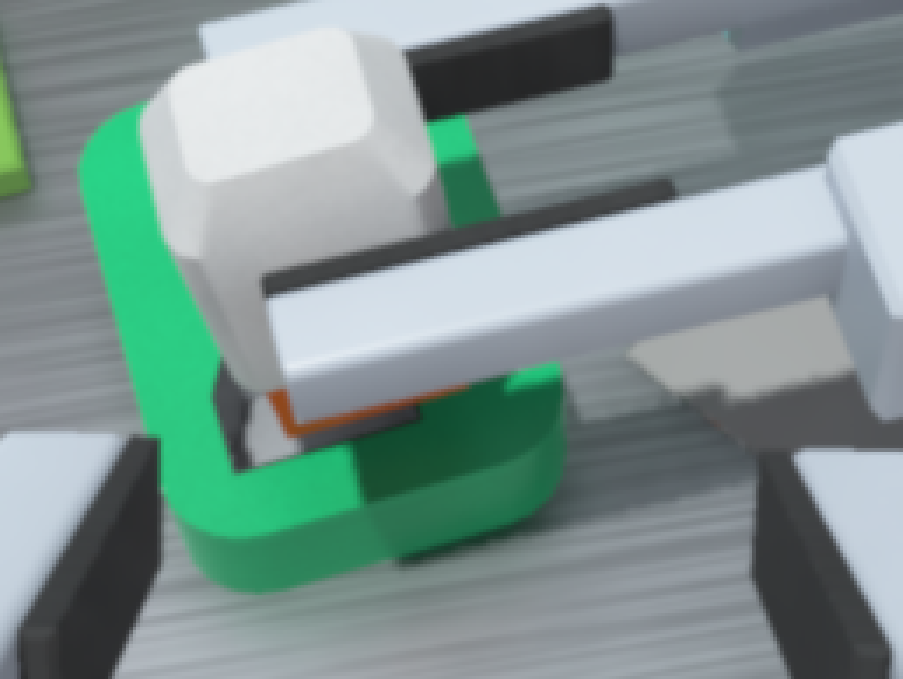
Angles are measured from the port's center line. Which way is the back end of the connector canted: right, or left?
It's canted left.
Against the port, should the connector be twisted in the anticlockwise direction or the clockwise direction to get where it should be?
anticlockwise
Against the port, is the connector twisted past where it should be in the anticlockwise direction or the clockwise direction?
clockwise
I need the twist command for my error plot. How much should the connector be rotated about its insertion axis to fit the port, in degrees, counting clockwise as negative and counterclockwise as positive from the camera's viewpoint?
3.0°
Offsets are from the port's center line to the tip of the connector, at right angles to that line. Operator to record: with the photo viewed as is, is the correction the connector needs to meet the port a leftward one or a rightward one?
Leftward
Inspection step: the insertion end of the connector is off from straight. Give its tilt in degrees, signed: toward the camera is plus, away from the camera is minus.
-1.9°
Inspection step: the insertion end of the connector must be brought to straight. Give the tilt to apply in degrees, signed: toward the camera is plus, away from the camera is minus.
1.9°
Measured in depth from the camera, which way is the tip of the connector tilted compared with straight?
Away from the camera
